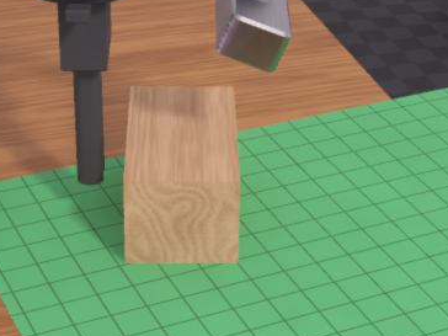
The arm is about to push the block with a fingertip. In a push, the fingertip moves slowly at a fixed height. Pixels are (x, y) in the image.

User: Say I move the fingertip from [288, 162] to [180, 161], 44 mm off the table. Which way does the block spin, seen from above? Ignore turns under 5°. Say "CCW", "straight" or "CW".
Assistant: CW
